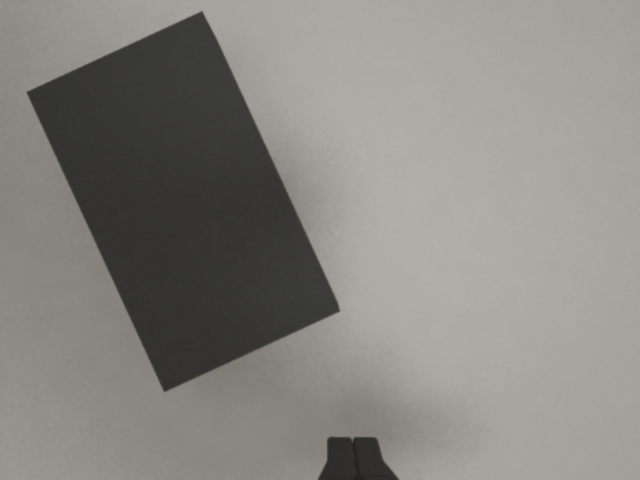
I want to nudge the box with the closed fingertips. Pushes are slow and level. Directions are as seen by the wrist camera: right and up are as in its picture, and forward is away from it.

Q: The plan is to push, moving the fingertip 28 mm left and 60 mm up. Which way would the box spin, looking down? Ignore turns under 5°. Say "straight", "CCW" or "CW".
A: CCW

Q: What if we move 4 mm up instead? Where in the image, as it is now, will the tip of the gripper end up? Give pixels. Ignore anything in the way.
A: (352, 444)

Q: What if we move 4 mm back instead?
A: (353, 464)
